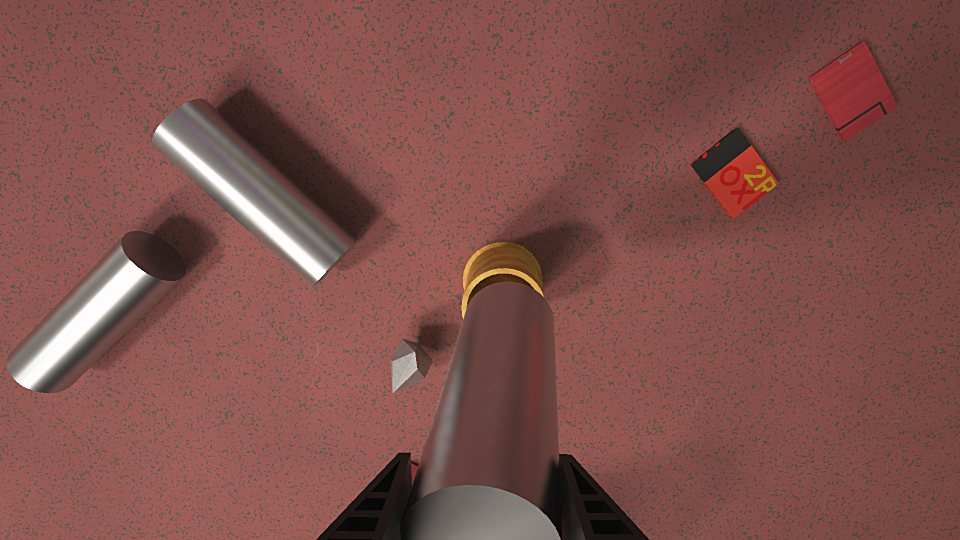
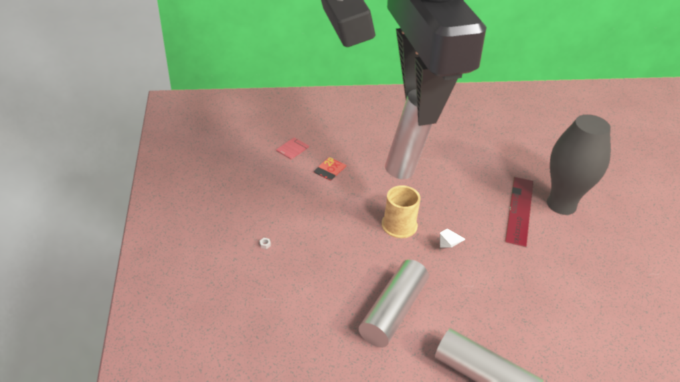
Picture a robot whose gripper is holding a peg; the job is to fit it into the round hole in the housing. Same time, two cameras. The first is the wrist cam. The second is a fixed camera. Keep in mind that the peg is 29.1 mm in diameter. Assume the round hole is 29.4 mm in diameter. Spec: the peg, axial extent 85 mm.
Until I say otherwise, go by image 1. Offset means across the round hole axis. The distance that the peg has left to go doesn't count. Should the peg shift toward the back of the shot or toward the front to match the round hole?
Toward the back
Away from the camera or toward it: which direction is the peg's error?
Toward the camera.
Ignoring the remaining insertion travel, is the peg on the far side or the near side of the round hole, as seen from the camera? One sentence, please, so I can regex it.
It is on the near side.
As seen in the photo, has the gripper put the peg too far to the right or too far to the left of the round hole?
It has put it too far to the right.
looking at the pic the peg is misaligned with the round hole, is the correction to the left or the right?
to the left
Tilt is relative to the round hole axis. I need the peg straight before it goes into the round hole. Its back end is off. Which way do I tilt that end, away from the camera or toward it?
Toward the camera.
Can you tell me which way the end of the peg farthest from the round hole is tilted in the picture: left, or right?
Left
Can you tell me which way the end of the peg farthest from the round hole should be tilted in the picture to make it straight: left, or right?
Right
